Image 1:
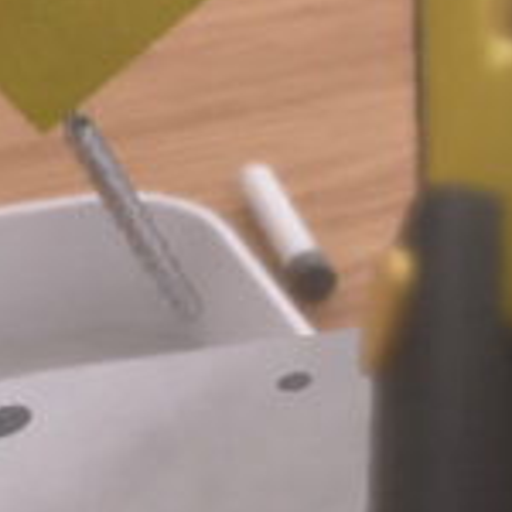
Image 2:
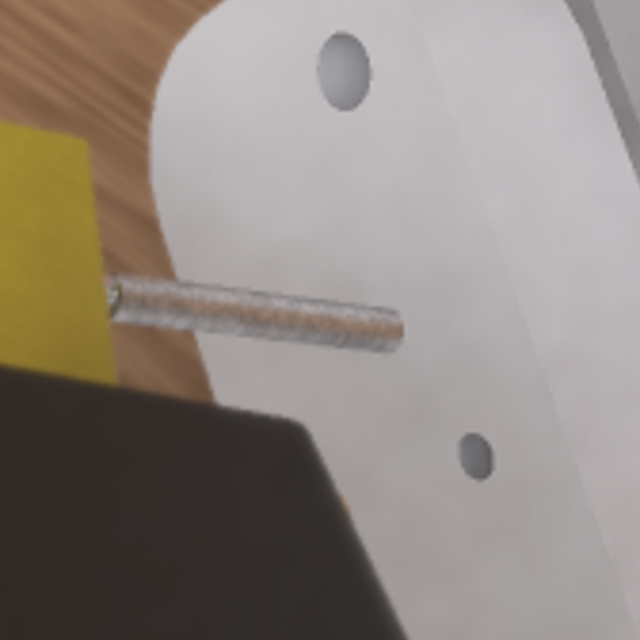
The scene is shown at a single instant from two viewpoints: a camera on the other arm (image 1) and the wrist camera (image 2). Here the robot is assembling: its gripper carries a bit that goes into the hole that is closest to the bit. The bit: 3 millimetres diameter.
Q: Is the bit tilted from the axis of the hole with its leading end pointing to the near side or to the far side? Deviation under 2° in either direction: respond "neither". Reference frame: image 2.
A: Near side
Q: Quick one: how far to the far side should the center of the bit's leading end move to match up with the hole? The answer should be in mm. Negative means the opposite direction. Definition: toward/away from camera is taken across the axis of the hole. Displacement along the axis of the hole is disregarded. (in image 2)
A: 2
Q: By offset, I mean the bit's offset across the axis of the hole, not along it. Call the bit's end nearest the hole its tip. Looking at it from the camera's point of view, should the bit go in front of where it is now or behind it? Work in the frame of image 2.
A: behind
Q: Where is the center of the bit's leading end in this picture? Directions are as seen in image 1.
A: (190, 315)
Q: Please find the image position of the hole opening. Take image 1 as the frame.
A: (294, 381)
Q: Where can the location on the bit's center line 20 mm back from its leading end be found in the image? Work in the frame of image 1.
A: (84, 141)
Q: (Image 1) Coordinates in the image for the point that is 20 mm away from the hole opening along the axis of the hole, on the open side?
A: (249, 194)
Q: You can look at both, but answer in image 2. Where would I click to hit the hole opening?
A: (475, 456)
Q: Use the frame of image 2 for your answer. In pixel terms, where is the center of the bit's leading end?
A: (392, 331)
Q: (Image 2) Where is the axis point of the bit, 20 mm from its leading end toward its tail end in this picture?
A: (131, 299)
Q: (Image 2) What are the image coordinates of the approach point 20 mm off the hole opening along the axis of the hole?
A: (248, 511)
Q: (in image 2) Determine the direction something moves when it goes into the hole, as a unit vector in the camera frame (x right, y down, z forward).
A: [0.86, -0.12, 0.50]
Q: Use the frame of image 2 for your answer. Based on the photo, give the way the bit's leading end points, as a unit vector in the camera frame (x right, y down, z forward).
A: [0.91, 0.12, 0.41]
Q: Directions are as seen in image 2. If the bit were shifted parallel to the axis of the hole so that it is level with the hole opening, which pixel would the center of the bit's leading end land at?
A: (466, 317)
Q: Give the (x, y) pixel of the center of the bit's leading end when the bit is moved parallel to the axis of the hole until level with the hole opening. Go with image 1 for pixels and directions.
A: (207, 374)
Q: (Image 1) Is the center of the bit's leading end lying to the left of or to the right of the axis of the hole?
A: Left
